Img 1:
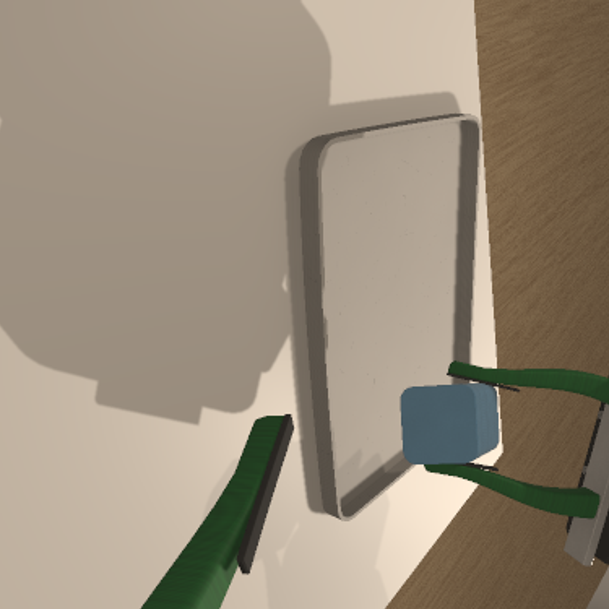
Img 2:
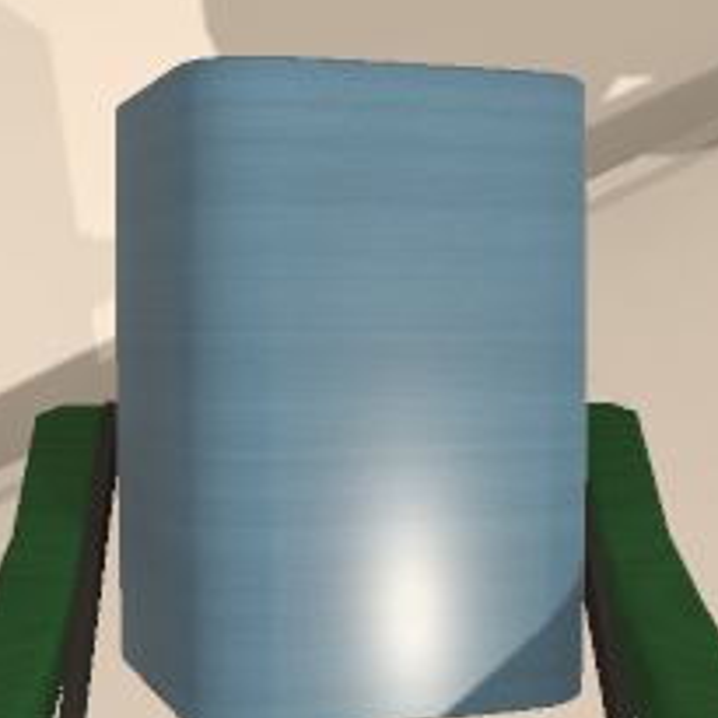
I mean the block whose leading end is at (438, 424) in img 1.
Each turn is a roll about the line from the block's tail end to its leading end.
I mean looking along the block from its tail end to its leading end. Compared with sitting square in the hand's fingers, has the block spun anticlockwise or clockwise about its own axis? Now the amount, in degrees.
Clockwise, 18°
